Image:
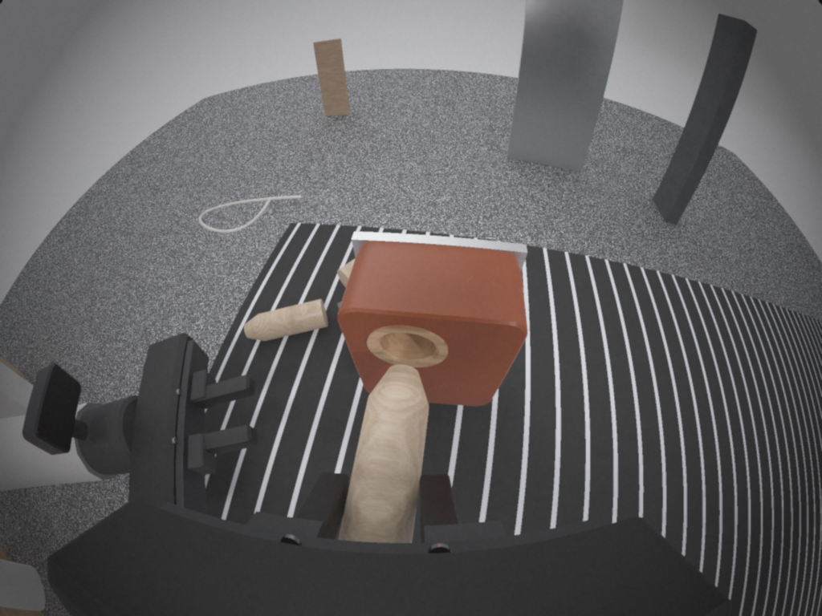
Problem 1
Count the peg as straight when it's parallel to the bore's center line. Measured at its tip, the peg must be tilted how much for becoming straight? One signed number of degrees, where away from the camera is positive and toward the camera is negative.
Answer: -5.9°
